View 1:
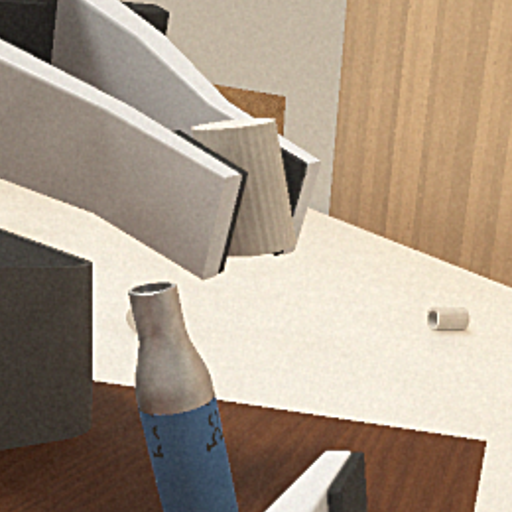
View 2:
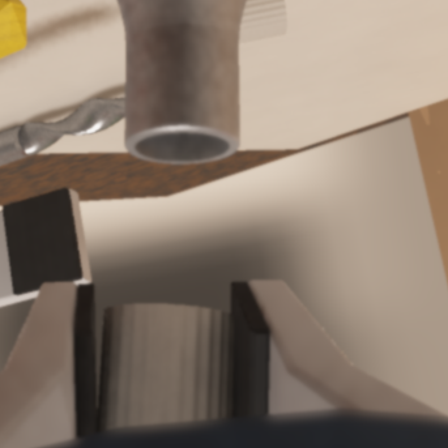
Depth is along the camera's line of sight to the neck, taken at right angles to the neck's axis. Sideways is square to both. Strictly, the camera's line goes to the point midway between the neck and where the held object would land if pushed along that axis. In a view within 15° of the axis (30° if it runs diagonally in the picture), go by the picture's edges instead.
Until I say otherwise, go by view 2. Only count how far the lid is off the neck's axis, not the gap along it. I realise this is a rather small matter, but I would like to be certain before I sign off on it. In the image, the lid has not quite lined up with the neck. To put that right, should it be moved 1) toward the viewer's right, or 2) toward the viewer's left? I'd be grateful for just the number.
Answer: 1
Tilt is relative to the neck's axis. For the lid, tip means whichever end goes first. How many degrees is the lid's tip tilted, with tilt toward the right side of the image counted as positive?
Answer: 2.5°
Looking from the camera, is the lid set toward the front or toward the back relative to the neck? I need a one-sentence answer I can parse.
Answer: It is set toward the back.
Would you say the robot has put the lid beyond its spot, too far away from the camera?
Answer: Yes
